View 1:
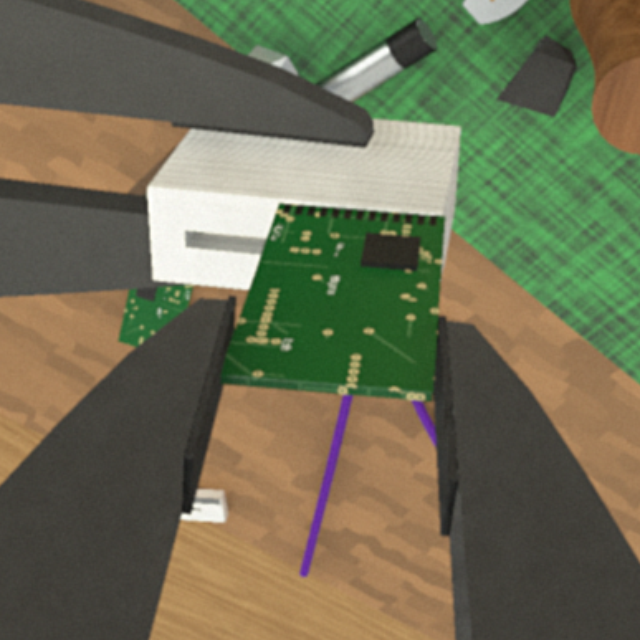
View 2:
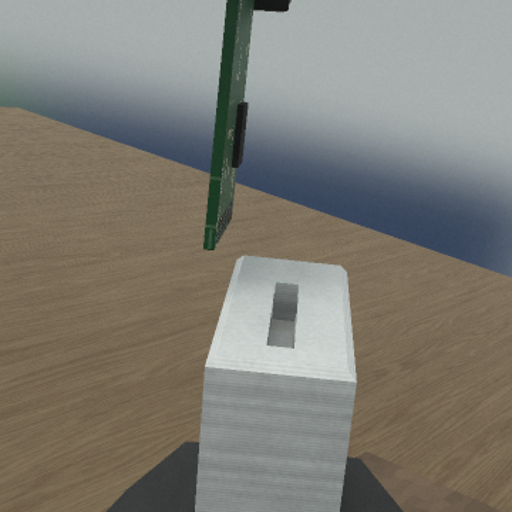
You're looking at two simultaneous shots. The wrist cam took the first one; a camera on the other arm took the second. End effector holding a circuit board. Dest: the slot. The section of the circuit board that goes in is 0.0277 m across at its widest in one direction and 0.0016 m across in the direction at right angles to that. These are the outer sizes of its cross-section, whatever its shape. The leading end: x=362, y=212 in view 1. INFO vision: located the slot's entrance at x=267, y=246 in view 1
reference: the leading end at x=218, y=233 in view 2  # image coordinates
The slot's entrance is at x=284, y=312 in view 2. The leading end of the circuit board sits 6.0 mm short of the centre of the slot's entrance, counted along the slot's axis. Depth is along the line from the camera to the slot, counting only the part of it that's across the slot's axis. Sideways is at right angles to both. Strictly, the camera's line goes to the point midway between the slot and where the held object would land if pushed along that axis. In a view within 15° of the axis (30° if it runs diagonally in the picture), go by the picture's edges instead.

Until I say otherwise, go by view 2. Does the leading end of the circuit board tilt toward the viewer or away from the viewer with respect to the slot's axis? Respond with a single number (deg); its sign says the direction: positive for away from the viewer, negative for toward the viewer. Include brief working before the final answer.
If it were straight, the circuit board would be seen about 76° from end-on
It's seen about 80° from end-on
Its rear end leans 80 - 76 = 4° away from the viewer, so its leading end points toward the viewer
Answer: -4

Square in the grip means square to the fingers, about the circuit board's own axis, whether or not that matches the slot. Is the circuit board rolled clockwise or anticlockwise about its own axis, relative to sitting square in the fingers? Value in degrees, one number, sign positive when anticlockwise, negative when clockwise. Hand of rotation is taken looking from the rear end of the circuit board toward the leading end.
3

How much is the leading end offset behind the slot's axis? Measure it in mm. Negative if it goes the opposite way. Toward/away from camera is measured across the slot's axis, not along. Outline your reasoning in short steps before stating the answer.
View 2: leading end at x=218, y=233, slot at x=284, y=312
View 1: leading end at x=362, y=212, slot at x=267, y=246
Let g be the gap along the axis, d the offset away from view 2's camera, and s the offset to the right in view 2
s ≈ -10.6 mm
In view 2 it looks 10.9 mm out along the axis: 0.95 g + 0.3 d + 0.01 s = 10.9
In view 1 it looks 11.6 mm across the axis (right is positive): 0.9 d + 0.43 s = 11.6
Solving: g = 5.9 mm, d = 18.0 mm
Answer: 18.0

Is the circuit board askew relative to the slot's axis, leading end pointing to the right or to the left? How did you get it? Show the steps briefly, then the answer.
Leading end at x=218, y=233
30 mm back along its center line: x=239, y=27
If it were straight, that would be at x=233, y=26
The difference has a component of 5.6 px to the right
At about 7.02 px/mm, that's 5.6 / 7.02 = 0.8 mm
Its rear end leans asin(0.8 / 30) = 2° that way, so its leading end points to the left
Answer: left
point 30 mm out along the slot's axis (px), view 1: x=224, y=335
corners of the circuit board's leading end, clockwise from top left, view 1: x=278, y=201, x=445, y=215, x=445, y=223, x=278, y=210
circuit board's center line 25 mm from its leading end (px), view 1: x=346, y=289
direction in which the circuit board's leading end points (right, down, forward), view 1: [0.06, -0.49, 0.87]
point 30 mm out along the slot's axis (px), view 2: x=306, y=91
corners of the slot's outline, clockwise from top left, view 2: x=275, y=282, x=298, y=284, x=294, y=348, x=266, y=345
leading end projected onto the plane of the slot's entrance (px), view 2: x=215, y=271
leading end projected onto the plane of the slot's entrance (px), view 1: x=367, y=197

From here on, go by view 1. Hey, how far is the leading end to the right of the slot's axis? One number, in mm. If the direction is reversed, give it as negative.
12.6

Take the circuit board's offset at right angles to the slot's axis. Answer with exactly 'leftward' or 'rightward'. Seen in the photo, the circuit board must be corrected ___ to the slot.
leftward

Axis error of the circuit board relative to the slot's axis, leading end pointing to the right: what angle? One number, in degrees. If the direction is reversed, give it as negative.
-4

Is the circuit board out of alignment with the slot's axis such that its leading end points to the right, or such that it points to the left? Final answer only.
left
